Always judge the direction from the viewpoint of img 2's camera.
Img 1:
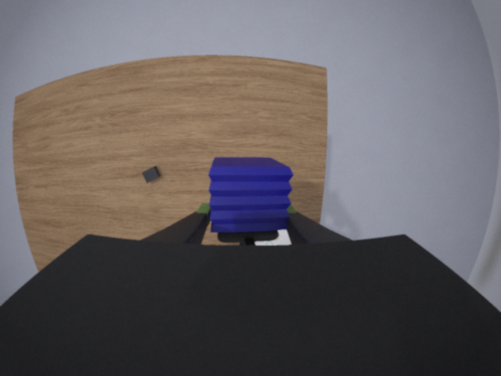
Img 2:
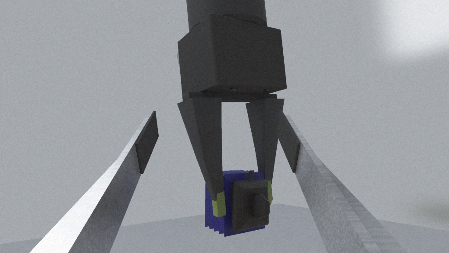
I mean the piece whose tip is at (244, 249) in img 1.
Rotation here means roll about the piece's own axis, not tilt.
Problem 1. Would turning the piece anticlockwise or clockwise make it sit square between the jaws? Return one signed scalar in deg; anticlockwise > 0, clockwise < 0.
7

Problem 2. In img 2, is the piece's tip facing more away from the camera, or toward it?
Toward

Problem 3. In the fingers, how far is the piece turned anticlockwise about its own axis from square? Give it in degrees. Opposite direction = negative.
-7
